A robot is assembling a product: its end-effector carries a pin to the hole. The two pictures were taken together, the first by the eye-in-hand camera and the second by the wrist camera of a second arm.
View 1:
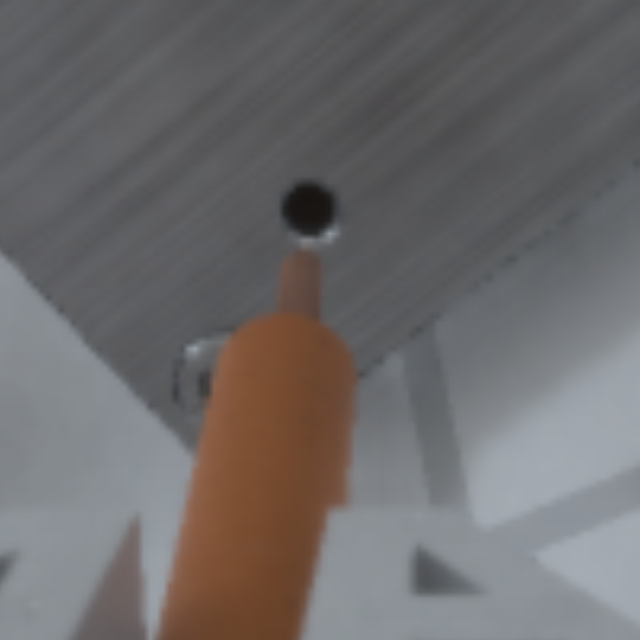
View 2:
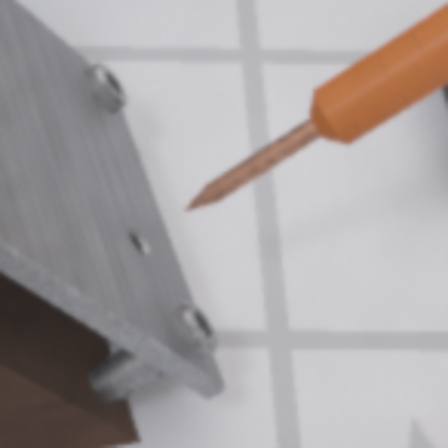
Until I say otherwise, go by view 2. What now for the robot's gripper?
It's lined up and straight, so push it straight in.
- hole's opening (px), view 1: (309, 212)
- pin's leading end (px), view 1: (305, 248)
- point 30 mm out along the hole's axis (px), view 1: (271, 410)
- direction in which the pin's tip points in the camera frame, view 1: [-0.01, -0.40, 0.91]
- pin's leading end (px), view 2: (185, 210)
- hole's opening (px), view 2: (138, 241)
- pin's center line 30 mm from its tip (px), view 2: (420, 60)
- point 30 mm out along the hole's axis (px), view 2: (365, 94)
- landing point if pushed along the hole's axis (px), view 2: (138, 240)
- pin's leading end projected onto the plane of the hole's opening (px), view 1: (312, 212)

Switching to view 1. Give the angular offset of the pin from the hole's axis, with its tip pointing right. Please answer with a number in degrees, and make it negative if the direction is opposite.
-0.7
